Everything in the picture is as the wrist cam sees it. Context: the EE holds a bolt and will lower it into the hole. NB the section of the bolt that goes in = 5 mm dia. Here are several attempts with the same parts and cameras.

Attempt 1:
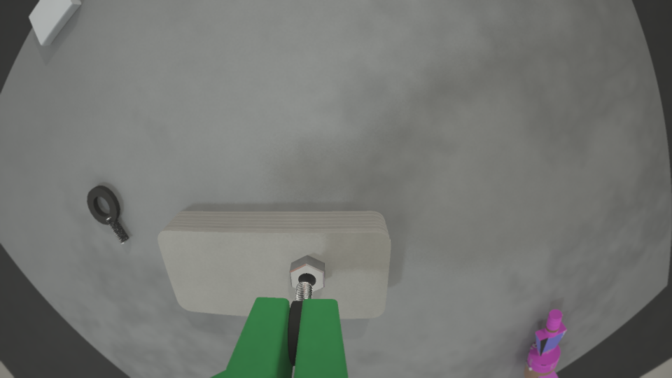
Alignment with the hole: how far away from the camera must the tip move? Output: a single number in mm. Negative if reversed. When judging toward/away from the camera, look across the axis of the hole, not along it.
+3

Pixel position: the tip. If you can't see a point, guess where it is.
[304, 287]

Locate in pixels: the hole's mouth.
[307, 280]

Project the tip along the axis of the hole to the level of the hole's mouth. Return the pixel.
[306, 272]

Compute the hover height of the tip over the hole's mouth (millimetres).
8

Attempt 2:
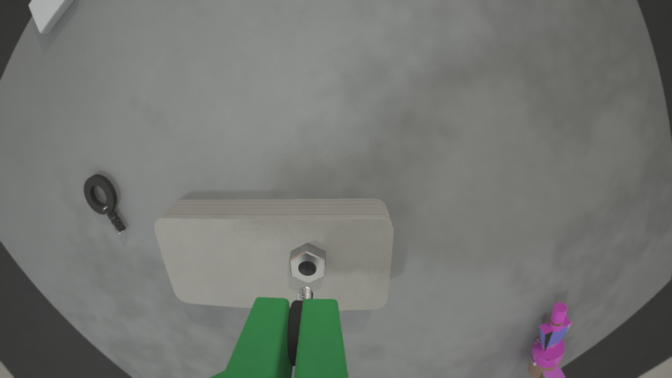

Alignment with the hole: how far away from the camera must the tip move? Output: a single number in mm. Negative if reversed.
-4

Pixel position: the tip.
[306, 293]

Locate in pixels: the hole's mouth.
[307, 268]

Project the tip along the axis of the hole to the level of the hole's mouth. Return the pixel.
[307, 278]

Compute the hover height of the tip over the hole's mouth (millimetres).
7

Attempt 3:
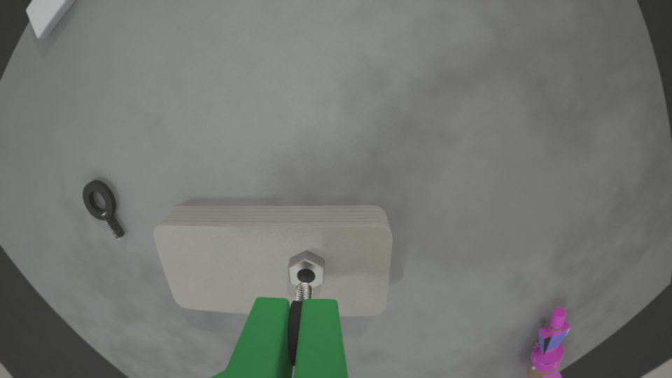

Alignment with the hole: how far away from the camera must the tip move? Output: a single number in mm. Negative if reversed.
0

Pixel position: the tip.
[304, 288]

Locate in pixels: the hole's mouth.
[306, 276]

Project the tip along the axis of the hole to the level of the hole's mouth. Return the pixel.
[306, 276]

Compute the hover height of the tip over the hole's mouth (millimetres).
6

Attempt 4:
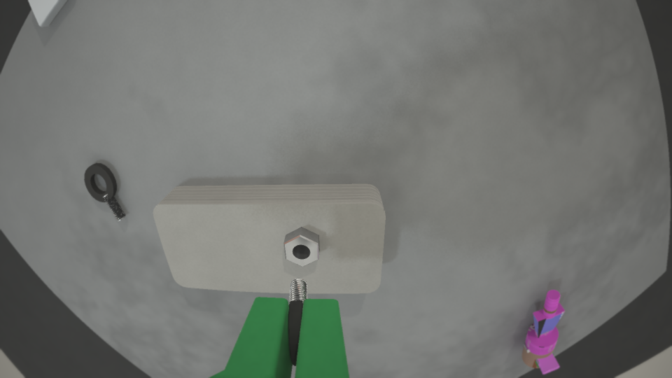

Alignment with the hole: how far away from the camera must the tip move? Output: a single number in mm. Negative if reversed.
-3

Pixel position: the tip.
[298, 283]

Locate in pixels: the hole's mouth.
[301, 252]

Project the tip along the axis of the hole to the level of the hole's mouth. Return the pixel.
[302, 259]

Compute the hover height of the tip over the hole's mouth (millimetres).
12

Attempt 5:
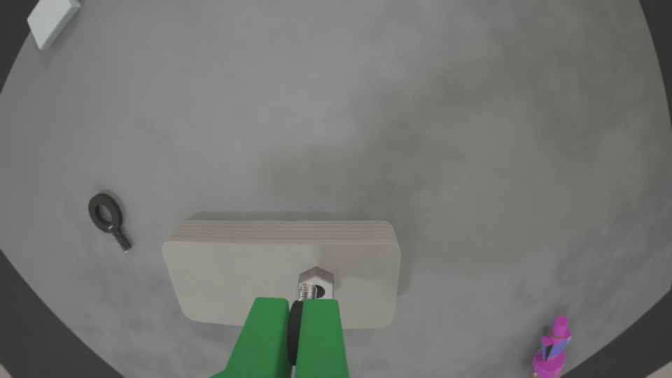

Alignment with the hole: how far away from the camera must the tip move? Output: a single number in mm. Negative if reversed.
+5

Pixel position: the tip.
[308, 288]

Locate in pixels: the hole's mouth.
[316, 291]

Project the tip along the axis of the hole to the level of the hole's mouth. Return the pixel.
[309, 279]

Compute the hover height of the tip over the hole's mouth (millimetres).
4

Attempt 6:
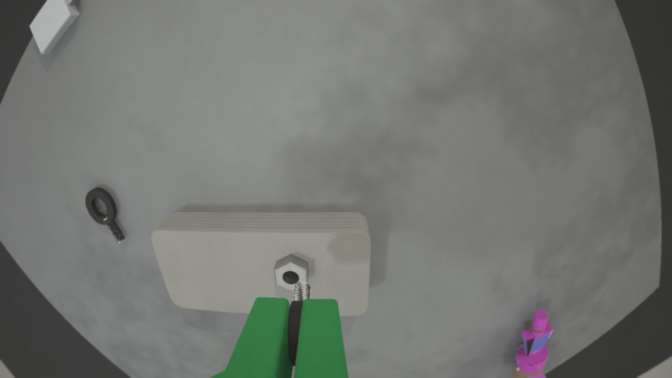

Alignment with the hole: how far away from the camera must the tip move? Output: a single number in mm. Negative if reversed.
+7

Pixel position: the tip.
[302, 287]

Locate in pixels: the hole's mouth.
[290, 277]

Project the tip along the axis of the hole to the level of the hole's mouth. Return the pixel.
[306, 264]

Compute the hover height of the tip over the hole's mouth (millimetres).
12

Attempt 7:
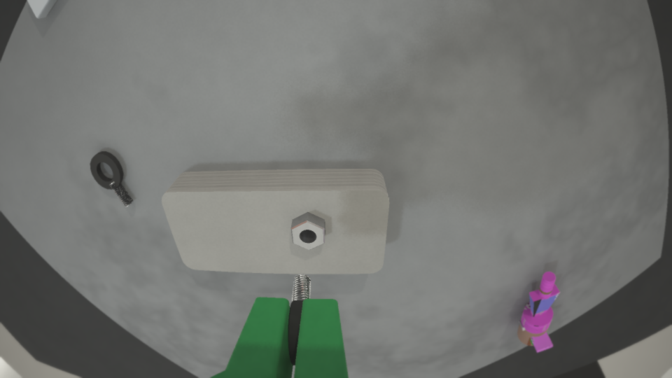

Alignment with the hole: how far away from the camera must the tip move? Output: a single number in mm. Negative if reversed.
-1

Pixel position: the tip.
[302, 279]

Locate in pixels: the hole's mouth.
[307, 236]

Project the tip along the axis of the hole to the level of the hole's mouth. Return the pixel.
[307, 239]

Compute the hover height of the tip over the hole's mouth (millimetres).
18

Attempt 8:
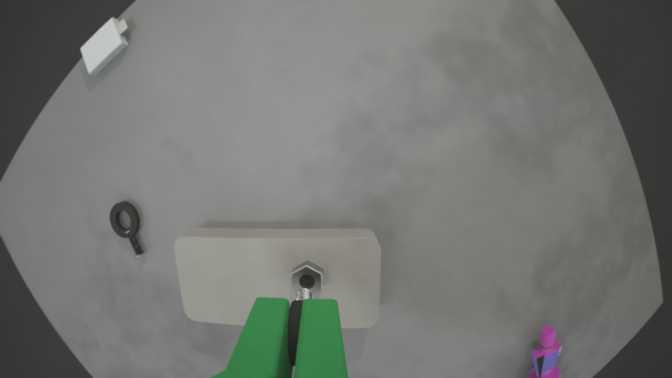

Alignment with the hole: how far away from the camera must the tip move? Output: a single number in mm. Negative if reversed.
+4

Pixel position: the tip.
[304, 294]

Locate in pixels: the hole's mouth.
[307, 281]

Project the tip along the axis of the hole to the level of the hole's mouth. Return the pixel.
[309, 271]

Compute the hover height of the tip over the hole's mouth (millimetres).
19
